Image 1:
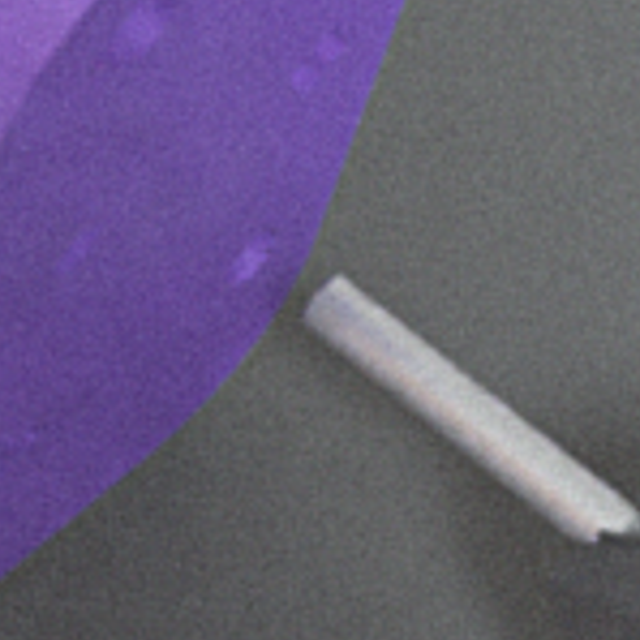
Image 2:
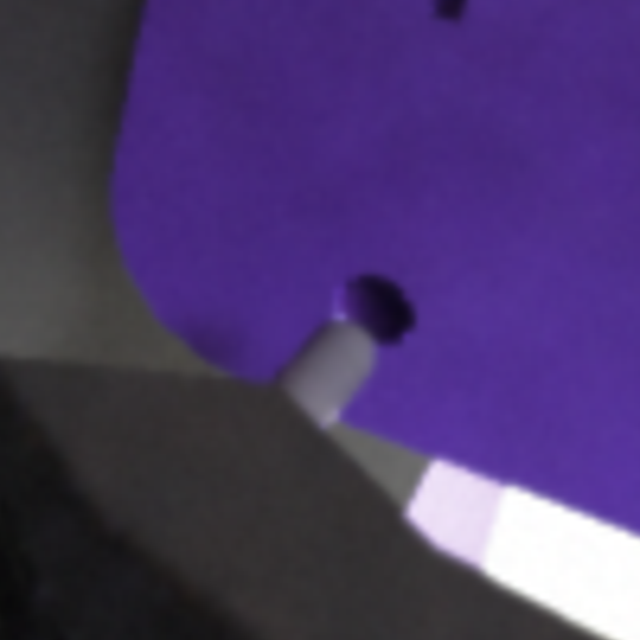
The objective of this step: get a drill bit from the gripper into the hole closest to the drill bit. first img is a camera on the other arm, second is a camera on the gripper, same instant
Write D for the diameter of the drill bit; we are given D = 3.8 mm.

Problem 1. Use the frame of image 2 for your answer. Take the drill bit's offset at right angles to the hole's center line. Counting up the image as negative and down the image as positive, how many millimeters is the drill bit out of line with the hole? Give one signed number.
+1.1 mm
